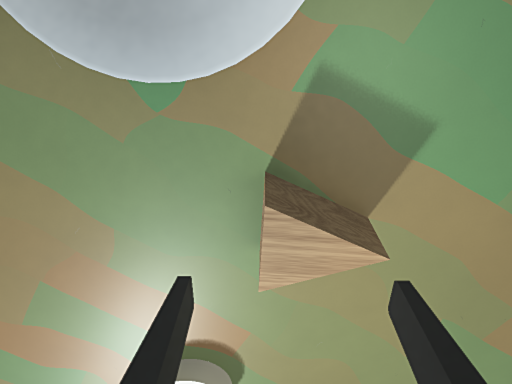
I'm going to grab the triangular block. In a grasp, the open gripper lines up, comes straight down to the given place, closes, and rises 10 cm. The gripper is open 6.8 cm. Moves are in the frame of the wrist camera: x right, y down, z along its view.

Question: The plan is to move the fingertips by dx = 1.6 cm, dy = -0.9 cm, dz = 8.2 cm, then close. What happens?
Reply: A finger hits the triangular block on the way in.
